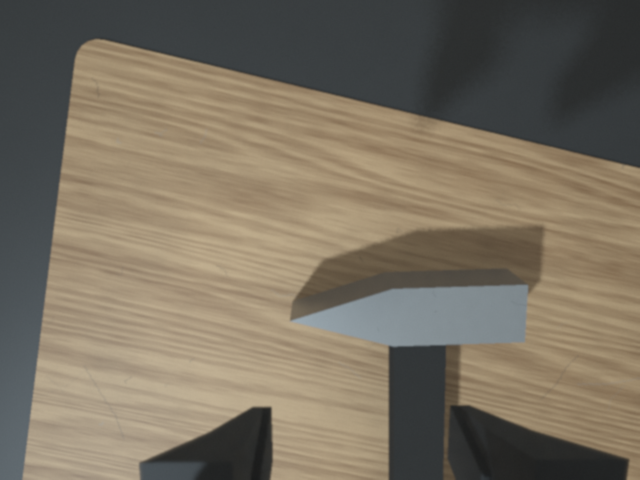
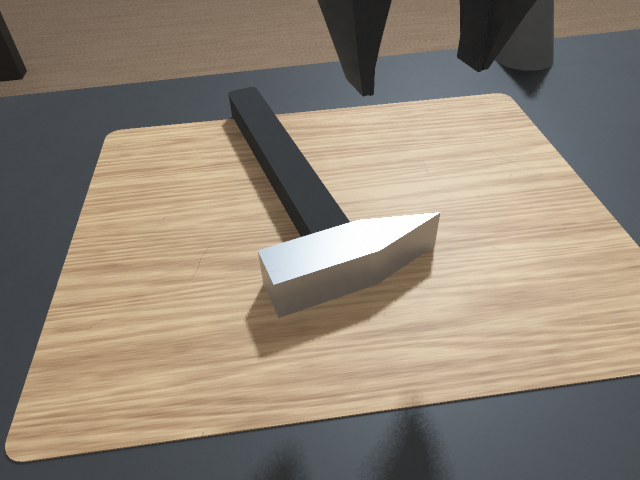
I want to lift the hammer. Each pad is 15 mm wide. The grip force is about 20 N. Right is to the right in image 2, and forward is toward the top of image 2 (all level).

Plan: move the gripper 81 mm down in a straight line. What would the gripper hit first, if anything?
The hammer
